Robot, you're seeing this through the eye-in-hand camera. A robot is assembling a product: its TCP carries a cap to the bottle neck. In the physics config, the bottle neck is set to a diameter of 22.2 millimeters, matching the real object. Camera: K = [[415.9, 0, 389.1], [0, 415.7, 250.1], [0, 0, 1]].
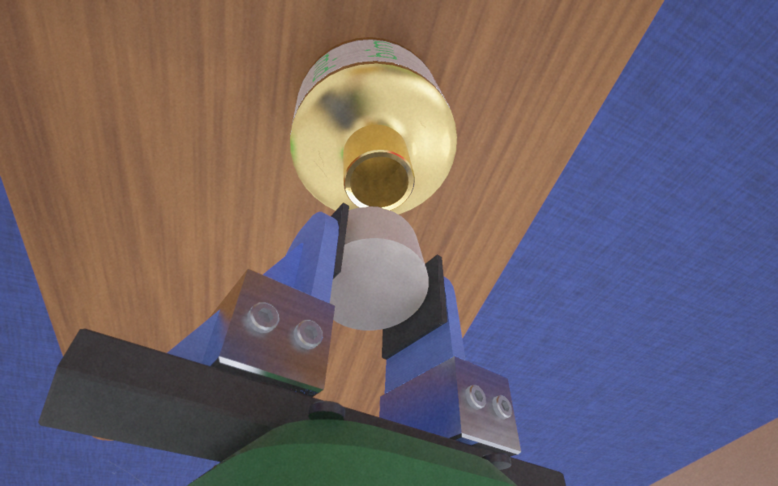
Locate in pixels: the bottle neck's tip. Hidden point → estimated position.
(379, 183)
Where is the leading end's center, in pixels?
(368, 251)
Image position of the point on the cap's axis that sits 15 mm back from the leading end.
(371, 283)
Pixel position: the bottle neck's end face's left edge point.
(345, 187)
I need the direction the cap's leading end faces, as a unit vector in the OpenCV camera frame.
[-0.10, -0.52, 0.85]
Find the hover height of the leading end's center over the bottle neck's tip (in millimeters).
24.2 mm
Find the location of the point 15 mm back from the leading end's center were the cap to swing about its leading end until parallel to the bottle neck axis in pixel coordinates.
(371, 290)
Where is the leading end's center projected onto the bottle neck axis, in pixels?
(386, 231)
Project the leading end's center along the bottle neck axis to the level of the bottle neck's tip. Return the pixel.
(364, 202)
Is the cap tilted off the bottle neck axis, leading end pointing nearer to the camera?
no
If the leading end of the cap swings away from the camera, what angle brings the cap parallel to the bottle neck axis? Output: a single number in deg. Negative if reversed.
-9
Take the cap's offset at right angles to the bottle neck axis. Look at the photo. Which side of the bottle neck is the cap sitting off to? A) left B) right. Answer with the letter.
A
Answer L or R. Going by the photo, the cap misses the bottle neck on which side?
L
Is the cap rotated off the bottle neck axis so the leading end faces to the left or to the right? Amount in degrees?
left, 1°
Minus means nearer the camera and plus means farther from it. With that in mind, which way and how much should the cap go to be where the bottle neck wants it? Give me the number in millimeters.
-6.4 mm
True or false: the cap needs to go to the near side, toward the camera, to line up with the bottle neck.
True
